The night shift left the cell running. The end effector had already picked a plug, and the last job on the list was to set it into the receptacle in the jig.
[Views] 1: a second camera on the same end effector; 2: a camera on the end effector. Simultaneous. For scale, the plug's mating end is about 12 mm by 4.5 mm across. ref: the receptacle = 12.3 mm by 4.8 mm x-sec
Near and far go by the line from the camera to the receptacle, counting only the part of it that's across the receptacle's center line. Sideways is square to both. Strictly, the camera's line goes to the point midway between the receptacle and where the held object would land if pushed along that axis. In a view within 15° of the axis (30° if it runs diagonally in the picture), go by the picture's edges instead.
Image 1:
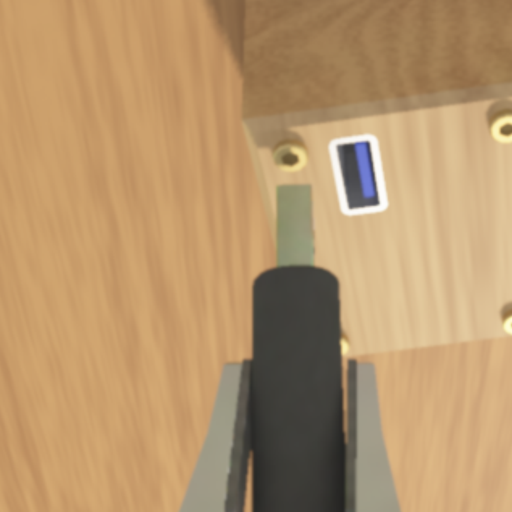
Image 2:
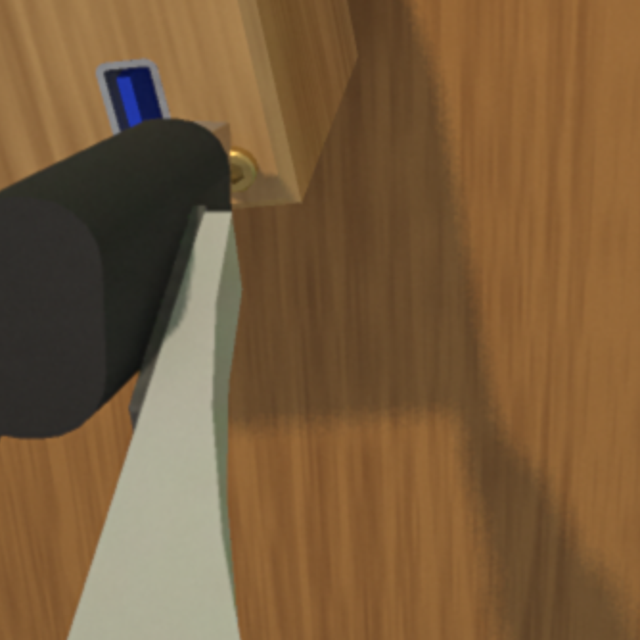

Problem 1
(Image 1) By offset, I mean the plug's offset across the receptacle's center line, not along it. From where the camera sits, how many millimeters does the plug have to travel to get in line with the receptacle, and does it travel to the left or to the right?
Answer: 8.5 mm, to the right

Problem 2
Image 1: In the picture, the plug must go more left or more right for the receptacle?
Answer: More right

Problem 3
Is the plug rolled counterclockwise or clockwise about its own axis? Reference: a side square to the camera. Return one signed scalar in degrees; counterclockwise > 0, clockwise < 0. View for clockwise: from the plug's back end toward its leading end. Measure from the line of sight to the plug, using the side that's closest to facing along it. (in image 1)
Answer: +2

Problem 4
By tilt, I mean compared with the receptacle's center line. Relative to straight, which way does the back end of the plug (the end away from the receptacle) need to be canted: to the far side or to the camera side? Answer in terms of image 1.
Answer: Camera side

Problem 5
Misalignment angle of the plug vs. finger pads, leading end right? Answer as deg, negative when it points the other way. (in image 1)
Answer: -2

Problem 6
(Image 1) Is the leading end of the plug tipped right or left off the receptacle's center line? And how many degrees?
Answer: Right, 1 deg

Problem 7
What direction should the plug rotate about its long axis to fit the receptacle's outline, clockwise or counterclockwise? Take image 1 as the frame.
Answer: Counterclockwise

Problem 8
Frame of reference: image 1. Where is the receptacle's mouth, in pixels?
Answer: (358, 175)

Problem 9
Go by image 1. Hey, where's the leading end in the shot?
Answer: (295, 206)

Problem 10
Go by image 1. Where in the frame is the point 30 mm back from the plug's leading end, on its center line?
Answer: (299, 435)

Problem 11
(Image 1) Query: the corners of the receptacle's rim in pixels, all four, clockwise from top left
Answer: (334, 143), (370, 138), (381, 206), (347, 210)

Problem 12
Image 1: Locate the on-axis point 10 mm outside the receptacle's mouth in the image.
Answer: (362, 227)

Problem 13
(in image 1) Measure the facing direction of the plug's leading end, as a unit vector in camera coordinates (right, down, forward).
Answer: [-0.04, -0.87, 0.49]

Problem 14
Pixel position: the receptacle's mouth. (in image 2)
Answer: (141, 123)

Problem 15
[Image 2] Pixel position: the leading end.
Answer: (208, 183)

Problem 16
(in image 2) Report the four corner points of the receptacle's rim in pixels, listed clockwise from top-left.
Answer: (102, 70), (149, 65), (179, 175), (133, 180)

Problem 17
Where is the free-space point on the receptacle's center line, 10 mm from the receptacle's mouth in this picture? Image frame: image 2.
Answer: (110, 170)

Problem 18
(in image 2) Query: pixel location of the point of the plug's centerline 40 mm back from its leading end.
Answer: (55, 297)

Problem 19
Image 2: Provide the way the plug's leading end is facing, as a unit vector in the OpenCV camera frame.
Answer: [0.04, -0.15, 0.99]

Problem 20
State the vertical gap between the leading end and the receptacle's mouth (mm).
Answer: 7.9 mm

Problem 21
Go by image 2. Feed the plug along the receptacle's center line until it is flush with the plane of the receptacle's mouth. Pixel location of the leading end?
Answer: (228, 145)

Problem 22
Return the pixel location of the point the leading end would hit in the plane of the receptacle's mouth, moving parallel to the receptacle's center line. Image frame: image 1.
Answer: (294, 165)
